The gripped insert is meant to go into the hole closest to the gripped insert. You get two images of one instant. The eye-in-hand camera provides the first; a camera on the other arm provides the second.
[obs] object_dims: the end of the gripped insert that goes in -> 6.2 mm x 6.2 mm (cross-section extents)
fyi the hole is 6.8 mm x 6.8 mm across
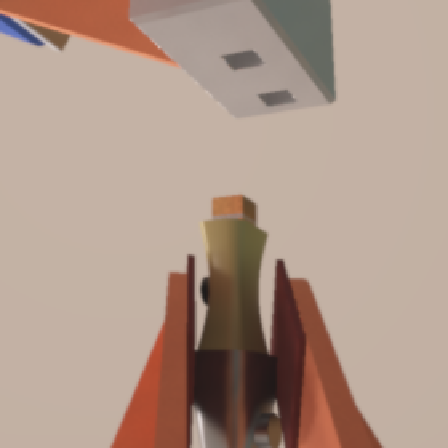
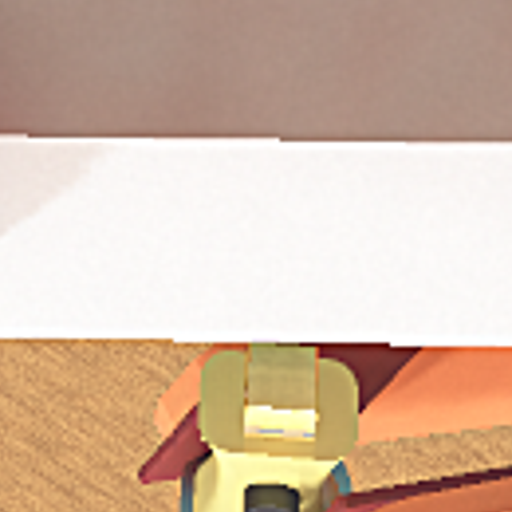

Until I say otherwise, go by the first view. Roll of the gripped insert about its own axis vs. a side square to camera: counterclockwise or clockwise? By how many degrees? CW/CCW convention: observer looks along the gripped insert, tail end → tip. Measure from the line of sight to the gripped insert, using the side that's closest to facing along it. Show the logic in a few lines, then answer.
Across its tip, its midline runs from [219, 202] to [249, 198]
Square to the camera, that would run from [218, 200] to [250, 200]
So it's rolled about 26° counterclockwise
So: Counterclockwise, 26°

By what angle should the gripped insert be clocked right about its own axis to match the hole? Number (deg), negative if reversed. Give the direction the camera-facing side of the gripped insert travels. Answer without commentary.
+4

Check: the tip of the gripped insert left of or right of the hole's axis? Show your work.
Tip at [234, 200], hole at [243, 60]
Gap along the axis ≈ 28.1 mm
Pushed straight in, it lands at [234, 69]
Its miss has a component of 8.5 px left
Scale that way ≈ 4.96 px/mm
Offset = 8.5 / 4.96 = 1.7 mm
So: Left

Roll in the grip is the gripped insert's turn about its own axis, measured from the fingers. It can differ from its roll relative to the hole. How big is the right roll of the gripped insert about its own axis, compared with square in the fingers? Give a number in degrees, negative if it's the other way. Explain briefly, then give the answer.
Across its tip, its midline runs from [219, 202] to [249, 198]
Square in the fingers, that would run from [218, 199] to [250, 201]
So it's rolled about 31° left
So: -31

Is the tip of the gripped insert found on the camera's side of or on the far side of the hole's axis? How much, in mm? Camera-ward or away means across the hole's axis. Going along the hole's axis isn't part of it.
Far side, 3.9 mm

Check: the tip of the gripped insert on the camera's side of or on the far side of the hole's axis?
Far side

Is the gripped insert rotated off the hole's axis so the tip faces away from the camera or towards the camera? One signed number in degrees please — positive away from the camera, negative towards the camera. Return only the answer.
0
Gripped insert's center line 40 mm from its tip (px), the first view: [233, 426]
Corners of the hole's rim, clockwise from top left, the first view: [221, 56], [253, 50], [265, 64], [234, 70]
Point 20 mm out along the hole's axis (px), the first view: [243, 153]
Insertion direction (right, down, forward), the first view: [0.06, -0.91, 0.40]
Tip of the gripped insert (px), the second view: [281, 376]
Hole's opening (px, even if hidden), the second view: [335, 179]
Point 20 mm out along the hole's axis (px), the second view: [318, 300]
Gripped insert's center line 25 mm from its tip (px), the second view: [268, 493]
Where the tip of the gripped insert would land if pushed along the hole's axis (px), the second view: [300, 213]
